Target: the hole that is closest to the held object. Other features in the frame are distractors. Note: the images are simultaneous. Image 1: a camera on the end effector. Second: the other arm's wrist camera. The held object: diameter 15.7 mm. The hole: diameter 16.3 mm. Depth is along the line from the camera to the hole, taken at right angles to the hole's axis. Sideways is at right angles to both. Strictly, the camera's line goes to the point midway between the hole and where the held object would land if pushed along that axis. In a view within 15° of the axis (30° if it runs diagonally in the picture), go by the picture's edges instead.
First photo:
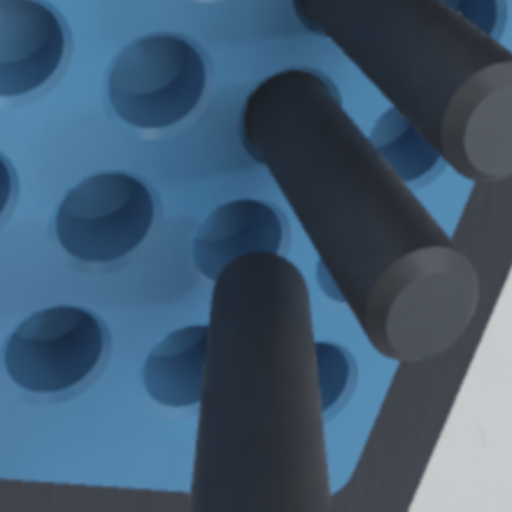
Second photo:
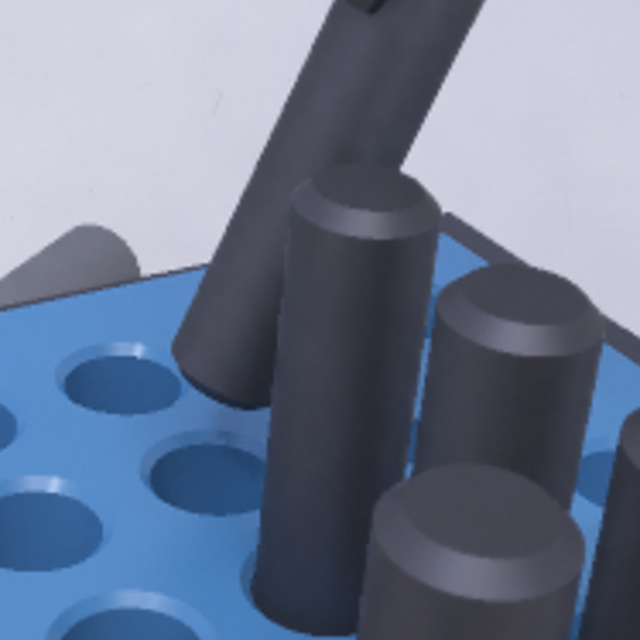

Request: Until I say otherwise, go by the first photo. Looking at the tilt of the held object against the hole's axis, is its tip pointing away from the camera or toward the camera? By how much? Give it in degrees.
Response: 18° away
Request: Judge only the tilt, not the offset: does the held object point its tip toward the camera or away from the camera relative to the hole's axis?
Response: away
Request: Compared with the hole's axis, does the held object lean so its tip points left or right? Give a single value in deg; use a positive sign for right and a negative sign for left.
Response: +12
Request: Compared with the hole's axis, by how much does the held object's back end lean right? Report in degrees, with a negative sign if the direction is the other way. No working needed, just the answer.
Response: -12
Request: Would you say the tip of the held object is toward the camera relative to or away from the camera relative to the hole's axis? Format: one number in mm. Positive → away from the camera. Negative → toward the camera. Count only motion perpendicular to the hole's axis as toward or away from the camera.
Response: -0.1
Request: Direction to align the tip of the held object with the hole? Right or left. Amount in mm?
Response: 0.3 mm right
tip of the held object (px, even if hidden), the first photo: [260, 294]
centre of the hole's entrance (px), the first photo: [240, 246]
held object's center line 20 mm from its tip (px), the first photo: [260, 364]
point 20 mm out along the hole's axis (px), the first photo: [276, 324]
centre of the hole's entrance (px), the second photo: [213, 471]
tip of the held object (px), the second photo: [222, 384]
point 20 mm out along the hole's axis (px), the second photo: [224, 334]
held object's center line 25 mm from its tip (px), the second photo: [307, 208]
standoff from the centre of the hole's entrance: 12.8 mm
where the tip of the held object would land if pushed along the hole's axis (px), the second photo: [215, 470]
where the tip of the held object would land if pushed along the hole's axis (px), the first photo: [238, 246]
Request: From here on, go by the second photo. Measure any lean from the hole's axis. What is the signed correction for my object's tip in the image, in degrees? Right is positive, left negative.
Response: 20°
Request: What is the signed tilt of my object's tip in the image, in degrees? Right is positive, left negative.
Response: -20°
